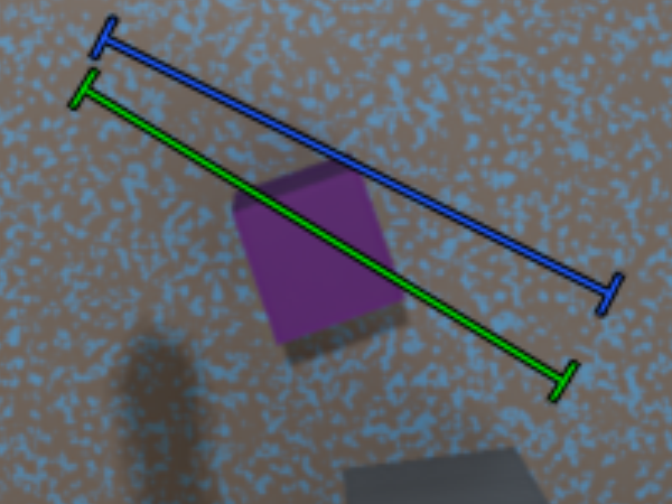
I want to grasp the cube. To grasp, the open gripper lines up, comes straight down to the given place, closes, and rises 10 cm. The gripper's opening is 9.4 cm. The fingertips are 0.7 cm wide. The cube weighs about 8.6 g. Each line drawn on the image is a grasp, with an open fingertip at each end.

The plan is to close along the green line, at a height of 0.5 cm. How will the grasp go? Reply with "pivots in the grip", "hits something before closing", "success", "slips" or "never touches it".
success
